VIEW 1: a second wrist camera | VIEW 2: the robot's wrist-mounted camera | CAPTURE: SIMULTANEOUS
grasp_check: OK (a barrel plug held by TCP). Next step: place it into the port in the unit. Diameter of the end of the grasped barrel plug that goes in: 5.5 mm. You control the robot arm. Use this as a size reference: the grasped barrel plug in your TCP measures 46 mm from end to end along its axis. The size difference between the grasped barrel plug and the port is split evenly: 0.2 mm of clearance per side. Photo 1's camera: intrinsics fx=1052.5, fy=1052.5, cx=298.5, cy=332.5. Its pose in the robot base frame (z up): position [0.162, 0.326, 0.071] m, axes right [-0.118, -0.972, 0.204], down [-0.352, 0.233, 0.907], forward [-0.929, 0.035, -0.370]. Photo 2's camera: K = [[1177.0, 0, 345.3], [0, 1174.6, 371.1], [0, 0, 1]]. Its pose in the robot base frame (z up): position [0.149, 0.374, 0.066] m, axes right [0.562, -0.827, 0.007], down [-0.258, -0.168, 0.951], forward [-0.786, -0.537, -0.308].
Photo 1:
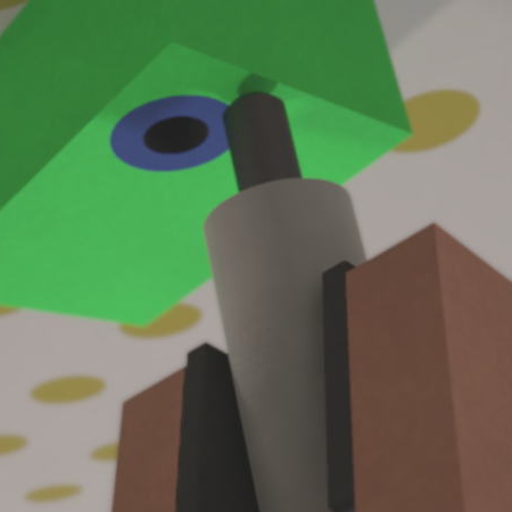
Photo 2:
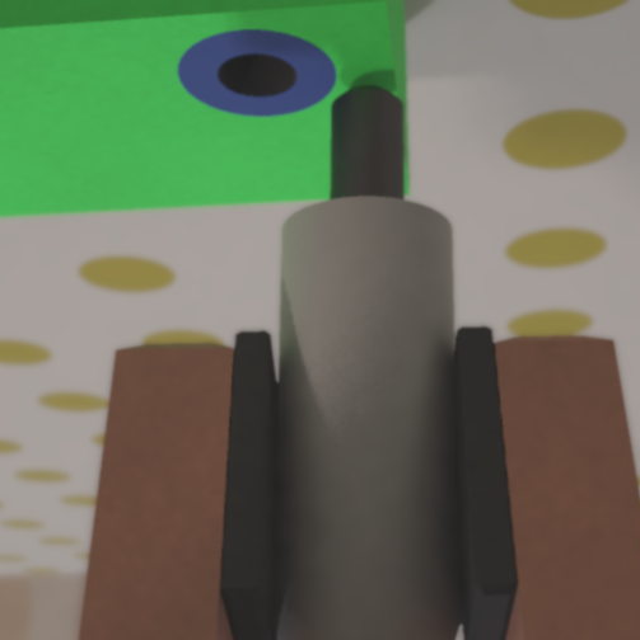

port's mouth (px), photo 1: [176, 135]
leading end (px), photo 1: [252, 104]
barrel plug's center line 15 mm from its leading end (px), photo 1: [287, 260]
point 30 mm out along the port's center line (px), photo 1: [237, 452]
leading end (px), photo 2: [367, 98]
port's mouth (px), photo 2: [257, 75]
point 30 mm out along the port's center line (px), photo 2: [250, 465]
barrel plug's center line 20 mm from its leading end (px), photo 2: [366, 350]
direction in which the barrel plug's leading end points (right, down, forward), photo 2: [0.01, -0.96, 0.29]
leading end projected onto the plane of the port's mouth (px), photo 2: [367, 82]
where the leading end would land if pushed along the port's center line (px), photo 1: [249, 91]

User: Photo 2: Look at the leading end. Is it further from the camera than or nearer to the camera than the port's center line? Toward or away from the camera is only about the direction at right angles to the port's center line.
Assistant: further

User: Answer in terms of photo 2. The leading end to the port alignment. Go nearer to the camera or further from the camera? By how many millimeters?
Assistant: 1 mm nearer

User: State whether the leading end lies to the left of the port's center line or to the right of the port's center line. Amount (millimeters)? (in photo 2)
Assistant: 8 mm right

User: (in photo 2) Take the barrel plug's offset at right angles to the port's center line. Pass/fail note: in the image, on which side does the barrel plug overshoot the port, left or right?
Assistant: Right

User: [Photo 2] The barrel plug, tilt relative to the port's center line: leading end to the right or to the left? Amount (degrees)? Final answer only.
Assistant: 1 degree right

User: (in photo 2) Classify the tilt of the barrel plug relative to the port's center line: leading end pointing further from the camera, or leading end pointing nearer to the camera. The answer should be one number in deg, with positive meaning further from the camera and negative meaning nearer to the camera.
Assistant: -1

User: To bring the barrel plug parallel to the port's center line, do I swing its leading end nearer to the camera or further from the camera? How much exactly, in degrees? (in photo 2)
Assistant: 1 degree further

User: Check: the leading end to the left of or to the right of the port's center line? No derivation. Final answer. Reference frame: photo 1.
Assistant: right
